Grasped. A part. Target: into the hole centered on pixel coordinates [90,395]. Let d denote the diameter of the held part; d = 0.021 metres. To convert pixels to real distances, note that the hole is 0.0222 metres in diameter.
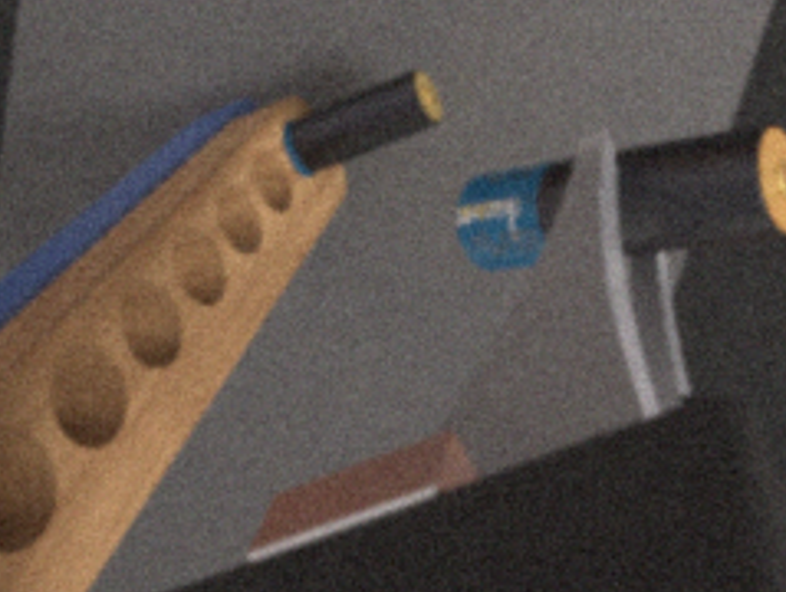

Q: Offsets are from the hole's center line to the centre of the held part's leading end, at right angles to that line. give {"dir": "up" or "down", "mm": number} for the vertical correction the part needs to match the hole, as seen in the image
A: {"dir": "down", "mm": 3.6}

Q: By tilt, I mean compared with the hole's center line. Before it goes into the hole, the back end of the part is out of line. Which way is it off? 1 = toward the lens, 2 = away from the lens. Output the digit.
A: 1

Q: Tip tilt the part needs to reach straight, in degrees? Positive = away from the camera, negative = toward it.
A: -23°

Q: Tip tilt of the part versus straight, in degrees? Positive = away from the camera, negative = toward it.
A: +23°

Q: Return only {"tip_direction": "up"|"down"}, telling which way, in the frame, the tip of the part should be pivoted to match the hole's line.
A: {"tip_direction": "down"}

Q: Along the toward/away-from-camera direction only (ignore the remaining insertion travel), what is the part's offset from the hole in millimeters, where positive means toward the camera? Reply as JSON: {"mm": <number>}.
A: {"mm": -11.2}
